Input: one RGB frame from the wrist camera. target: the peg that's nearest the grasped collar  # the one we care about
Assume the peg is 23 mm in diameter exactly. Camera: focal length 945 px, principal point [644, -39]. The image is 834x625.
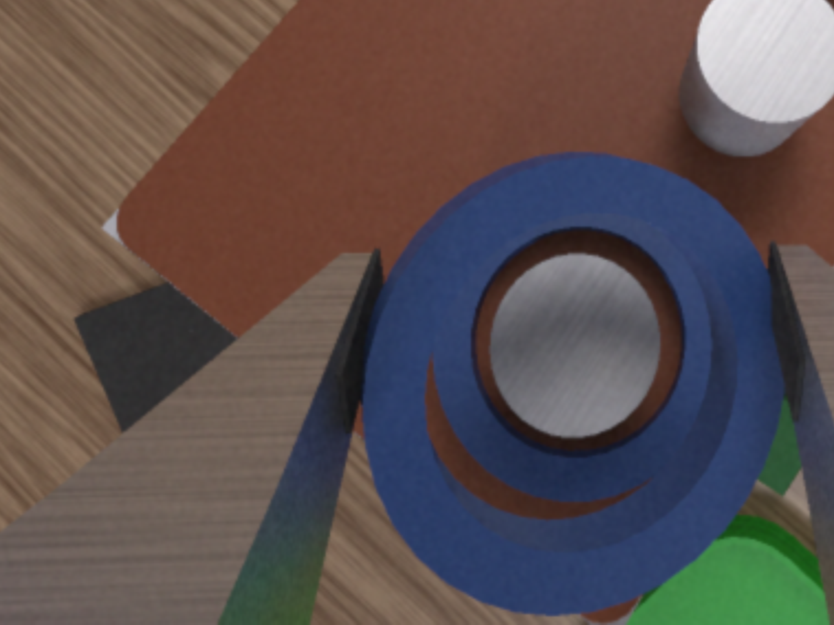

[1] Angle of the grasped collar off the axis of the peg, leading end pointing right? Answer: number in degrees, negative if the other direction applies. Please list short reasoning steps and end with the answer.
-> Leading end at [572, 358]
10 mm back along its center line: [595, 385]
If it were straight, that would be at [569, 362]
The difference has a component of 26.2 px right
At about 9.6 px/mm, that's 26.2 / 9.6 = 2.7 mm
Its back end leans asin(2.7 / 10) = 16° that way, so its leading end points left
Final answer: -16
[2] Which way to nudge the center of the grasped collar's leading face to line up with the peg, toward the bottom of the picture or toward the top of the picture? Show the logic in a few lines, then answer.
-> Leading end at [572, 358], peg at [575, 342]
Gap along the axis ≈ 20.7 mm
Pushed straight on, it lands at [575, 350]
Its miss has a component of 7.9 px toward the bottom of the picture
Scale that way ≈ 8.0 px/mm
Offset = 7.9 / 8.0 = 1.0 mm
Final answer: up
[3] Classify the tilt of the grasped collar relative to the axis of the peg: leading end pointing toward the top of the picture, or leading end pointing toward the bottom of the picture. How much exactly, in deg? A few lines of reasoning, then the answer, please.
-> Leading end at [572, 358]
10 mm back along its center line: [595, 385]
If it were straight, that would be at [569, 362]
The difference has a component of 22.9 px toward the bottom of the picture
At about 10.44 px/mm, that's 22.9 / 10.44 = 2.2 mm
Its back end leans asin(2.2 / 10) = 13° that way, so its leading end points toward the top of the picture
Final answer: up, 13°
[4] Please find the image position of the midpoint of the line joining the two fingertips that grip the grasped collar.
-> [577, 271]
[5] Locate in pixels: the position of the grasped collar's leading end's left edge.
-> [360, 376]
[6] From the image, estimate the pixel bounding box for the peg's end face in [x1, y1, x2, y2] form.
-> [490, 254, 659, 437]
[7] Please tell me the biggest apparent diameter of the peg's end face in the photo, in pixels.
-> 183 px
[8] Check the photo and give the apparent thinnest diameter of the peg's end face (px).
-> 169 px
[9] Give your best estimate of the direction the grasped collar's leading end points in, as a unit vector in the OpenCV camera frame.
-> [-0.32, 0.11, 0.94]
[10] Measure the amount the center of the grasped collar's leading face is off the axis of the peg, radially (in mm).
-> 1.0 mm
